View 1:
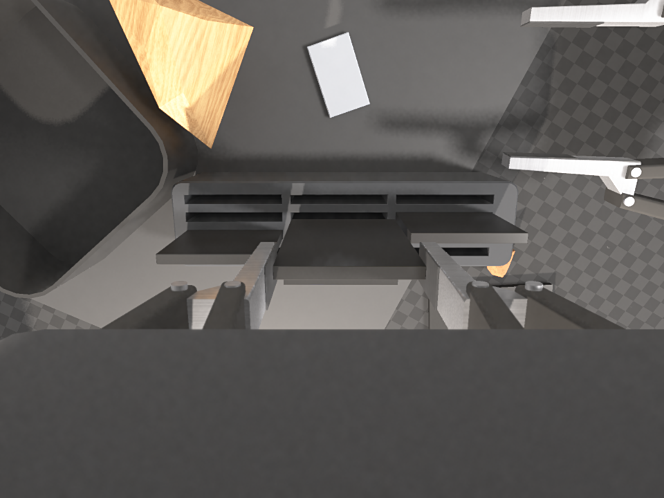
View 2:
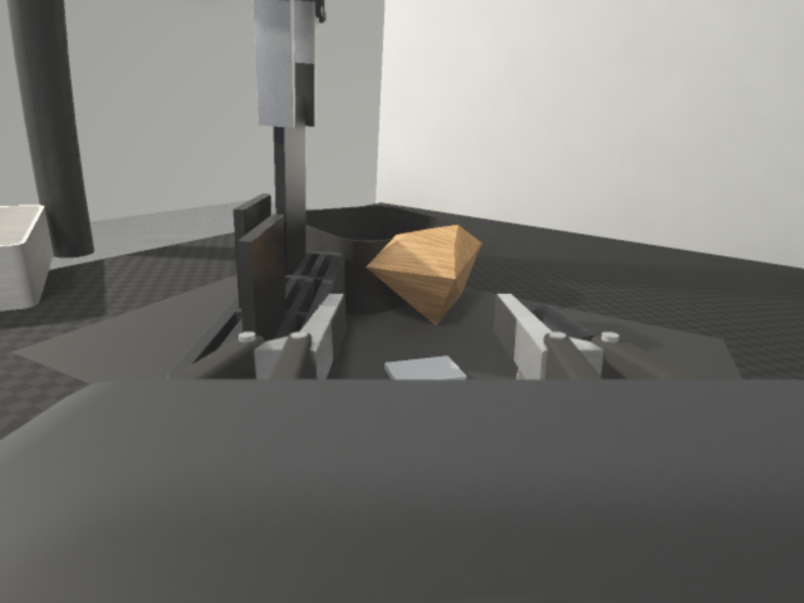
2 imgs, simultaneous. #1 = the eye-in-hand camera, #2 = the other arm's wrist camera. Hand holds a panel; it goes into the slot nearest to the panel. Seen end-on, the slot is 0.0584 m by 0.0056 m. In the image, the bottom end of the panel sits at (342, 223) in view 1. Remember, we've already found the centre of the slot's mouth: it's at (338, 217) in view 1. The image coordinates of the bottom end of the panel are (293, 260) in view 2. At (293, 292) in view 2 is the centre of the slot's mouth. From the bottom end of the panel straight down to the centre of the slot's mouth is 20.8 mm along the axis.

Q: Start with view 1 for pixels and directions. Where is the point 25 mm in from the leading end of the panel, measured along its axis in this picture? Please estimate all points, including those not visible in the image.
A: (344, 233)
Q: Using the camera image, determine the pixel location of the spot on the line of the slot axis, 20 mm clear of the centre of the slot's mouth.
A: (339, 223)
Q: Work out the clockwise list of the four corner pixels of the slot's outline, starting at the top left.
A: (290, 212), (387, 212), (386, 221), (290, 221)
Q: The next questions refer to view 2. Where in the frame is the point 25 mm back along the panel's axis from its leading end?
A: (292, 218)
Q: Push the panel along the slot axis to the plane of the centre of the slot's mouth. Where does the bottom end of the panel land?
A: (293, 293)
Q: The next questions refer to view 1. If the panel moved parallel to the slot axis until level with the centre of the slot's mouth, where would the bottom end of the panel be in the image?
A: (342, 216)
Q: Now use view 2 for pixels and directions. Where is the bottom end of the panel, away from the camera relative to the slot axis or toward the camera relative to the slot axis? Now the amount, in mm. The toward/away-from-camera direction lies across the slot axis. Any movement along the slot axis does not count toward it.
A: toward, 1.9 mm
